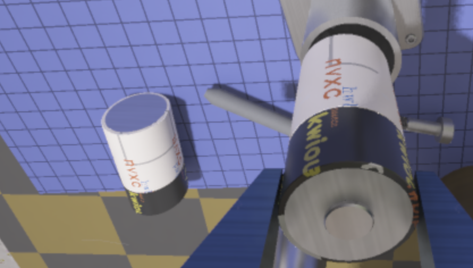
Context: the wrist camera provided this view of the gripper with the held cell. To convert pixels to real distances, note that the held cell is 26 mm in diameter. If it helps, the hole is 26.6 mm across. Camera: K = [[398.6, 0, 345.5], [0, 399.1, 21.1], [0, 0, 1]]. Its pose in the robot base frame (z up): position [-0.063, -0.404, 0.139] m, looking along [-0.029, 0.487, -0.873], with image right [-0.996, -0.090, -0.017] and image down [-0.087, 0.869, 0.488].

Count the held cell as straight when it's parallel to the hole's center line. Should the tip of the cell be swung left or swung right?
It should be swung right.

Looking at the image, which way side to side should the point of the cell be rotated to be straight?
Right

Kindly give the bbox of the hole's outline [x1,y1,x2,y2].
[307, 23, 394, 95]

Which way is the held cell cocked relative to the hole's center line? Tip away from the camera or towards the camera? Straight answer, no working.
Away

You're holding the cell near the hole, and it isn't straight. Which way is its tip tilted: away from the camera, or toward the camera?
away

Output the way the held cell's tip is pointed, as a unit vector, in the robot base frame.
[0.03, 0.09, -1.00]

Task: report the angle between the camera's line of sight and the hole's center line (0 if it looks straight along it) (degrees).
35°

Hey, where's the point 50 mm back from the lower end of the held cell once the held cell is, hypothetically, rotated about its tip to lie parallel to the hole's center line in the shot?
(339, 233)

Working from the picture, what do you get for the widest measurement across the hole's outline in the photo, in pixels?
88 px

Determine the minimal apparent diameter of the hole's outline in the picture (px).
72 px

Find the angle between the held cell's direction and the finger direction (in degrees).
6°

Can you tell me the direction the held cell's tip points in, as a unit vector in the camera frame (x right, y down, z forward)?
[-0.02, -0.41, 0.91]

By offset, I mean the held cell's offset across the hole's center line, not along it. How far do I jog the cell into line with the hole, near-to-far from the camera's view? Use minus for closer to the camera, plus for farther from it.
-2.0 mm

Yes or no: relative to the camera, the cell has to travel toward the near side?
Yes

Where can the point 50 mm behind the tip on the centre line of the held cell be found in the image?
(348, 217)

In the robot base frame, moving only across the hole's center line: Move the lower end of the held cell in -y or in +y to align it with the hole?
-y

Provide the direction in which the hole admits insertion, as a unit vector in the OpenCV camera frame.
[0.02, -0.49, 0.87]

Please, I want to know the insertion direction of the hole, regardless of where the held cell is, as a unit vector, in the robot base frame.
[0.00, 0.00, -1.00]

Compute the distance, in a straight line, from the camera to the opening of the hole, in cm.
12.1 cm

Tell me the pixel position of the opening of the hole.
(350, 61)

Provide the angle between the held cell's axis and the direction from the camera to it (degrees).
31°

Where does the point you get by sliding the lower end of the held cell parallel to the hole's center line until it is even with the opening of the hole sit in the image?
(344, 66)

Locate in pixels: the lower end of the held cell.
(344, 73)

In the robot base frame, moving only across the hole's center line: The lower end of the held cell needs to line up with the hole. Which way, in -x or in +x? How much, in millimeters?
-x, 1.6 mm
